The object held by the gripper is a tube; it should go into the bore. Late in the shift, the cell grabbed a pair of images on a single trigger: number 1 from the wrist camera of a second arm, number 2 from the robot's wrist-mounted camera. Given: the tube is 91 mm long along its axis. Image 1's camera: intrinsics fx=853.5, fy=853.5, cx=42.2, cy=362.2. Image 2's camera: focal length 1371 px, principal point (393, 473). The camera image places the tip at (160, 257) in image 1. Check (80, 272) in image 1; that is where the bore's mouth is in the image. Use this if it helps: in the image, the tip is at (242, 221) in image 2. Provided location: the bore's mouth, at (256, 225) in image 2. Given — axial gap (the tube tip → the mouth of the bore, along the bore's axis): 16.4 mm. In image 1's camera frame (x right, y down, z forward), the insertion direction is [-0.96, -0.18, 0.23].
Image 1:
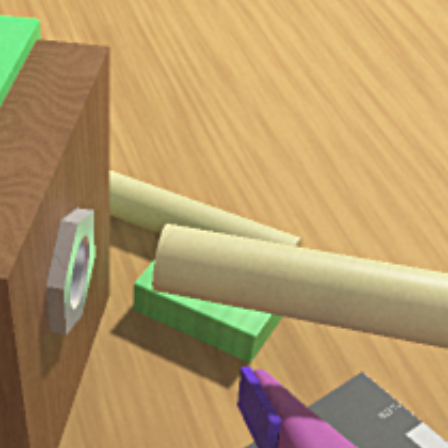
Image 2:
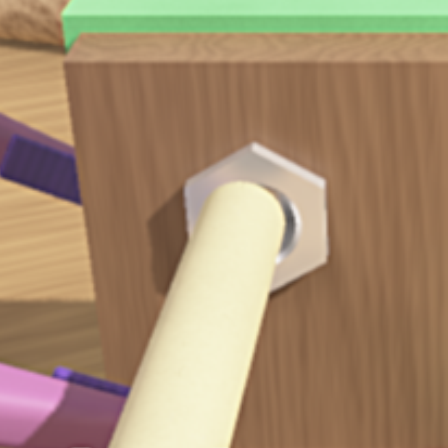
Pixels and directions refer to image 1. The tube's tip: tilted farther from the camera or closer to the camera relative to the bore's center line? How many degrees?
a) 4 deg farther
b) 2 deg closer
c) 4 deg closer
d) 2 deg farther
d
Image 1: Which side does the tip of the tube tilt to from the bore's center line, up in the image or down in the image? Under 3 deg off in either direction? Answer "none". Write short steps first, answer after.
Tip at (160, 257)
30 mm back along its center line: (318, 287)
If it were straight, that would be at (319, 282)
The difference has a component of 4.7 px down in the image
At about 5.44 px/mm, that's 4.7 / 5.44 = 0.9 mm
Its tail end leans asin(0.9 / 30) = 2° that way, so its tip points up in the image
Answer: none
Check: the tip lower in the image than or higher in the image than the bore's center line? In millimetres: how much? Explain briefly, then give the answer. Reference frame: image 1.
Tip at (160, 257), bore at (80, 272)
Gap along the axis ≈ 16.4 mm
Pushed straight in, it lands at (78, 244)
Its miss has a component of 26.6 px up in the image
Scale that way ≈ 4.99 px/mm
Offset = 26.6 / 4.99 = 5.3 mm
Answer: Higher, 5.3 mm
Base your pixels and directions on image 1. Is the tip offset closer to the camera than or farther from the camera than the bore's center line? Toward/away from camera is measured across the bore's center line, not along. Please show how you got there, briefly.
Image 1: tip at (160, 257), bore at (80, 272)
Image 2: tip at (242, 221), bore at (256, 225)
Let g be the gap along the axis, d the offset away from image 1's camera, and s the offset downward in image 1
s ≈ -5.3 mm
In image 1 it looks 14.9 mm out along the axis: 0.98 g + 0.2 d = 14.9
In image 2 it looks -2.3 mm across the axis (right is positive): 0.85 d - 0.53 s = -2.3
Solving: g = 16.4 mm, d = -6.0 mm
Answer: Closer
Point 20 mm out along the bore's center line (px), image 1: (176, 287)
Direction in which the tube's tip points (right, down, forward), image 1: [-0.94, -0.21, 0.25]
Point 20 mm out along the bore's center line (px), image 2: (246, 278)
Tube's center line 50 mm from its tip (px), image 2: (190, 385)
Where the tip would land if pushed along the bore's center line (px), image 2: (251, 181)
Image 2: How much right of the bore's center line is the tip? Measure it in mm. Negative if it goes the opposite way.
-2.4
